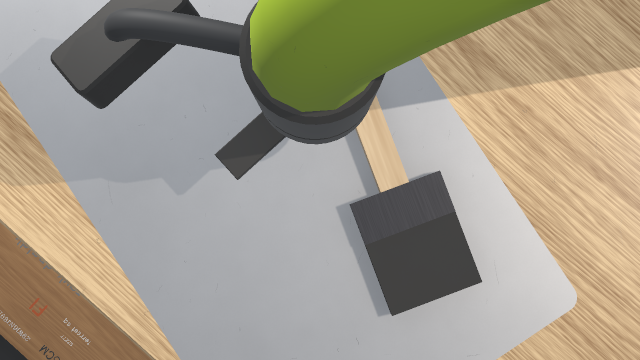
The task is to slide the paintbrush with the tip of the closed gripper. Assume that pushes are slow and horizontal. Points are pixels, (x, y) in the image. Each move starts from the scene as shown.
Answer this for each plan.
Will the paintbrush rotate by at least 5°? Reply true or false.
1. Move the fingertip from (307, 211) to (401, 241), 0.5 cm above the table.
true
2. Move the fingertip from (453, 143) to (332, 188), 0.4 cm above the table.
true
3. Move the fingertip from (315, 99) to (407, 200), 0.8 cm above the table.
true
